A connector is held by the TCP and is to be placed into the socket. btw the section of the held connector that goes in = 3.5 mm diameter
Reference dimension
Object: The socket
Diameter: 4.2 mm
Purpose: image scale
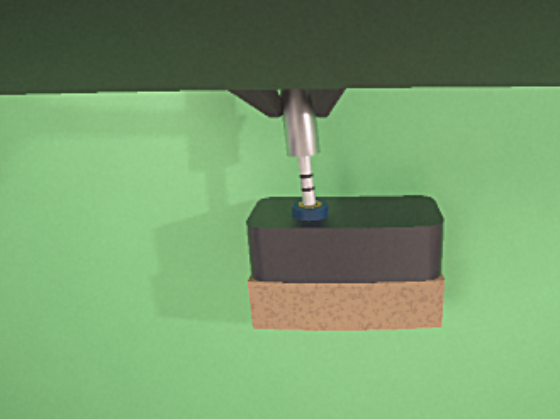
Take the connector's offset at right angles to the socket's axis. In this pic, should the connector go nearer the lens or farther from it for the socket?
Farther
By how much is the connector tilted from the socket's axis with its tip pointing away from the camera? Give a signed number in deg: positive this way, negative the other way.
-4
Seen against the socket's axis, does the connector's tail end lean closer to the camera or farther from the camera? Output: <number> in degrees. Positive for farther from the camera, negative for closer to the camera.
4
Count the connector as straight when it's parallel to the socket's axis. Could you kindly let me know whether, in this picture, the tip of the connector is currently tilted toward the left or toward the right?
The tip is tilted toward the right.
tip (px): [310, 205]
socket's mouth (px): [309, 203]
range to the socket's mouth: 13.6 cm
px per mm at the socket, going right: 3.6
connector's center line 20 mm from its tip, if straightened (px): [307, 131]
